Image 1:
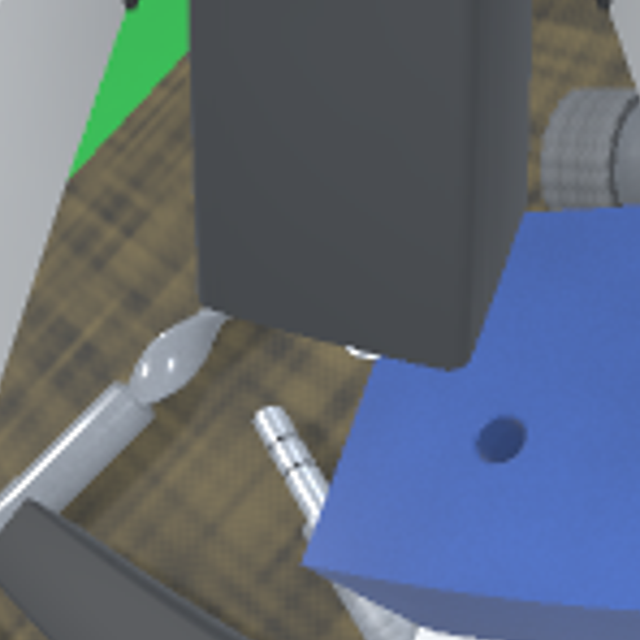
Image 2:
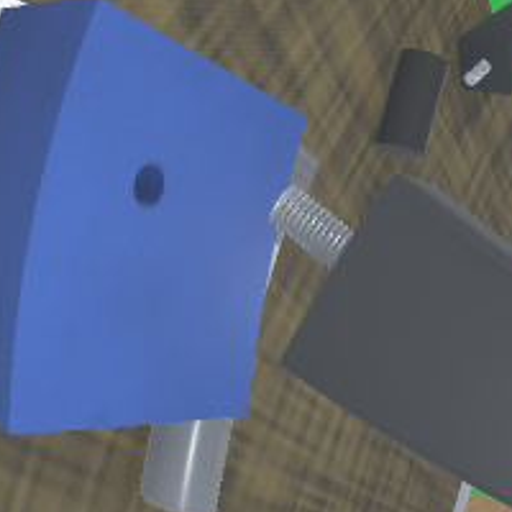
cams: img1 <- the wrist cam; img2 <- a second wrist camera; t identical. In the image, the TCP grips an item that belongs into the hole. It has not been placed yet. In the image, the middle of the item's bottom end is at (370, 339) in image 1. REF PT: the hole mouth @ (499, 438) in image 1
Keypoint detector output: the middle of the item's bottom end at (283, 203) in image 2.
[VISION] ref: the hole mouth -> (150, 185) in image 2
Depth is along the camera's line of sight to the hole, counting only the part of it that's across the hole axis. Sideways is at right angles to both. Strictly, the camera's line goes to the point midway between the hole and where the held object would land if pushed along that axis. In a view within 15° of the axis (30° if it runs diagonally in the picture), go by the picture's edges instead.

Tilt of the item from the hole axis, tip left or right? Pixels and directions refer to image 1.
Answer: Left
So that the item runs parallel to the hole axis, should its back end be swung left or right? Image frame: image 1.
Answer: Left
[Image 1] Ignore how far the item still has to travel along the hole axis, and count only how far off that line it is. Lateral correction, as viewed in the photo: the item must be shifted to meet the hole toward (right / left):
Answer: Right
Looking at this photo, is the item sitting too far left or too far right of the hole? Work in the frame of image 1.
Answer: It's sitting too far left.
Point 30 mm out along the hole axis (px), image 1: (379, 334)
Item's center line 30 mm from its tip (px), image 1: (370, 121)
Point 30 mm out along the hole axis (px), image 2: (286, 214)
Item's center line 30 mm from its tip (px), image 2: (467, 341)
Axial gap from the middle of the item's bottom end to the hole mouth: 29 mm
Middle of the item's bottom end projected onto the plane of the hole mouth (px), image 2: (150, 176)
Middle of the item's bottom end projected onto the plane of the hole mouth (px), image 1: (489, 441)
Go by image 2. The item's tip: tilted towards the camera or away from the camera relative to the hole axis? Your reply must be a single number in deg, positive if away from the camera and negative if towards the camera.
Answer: -19
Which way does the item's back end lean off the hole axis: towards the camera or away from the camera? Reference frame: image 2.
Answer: Away
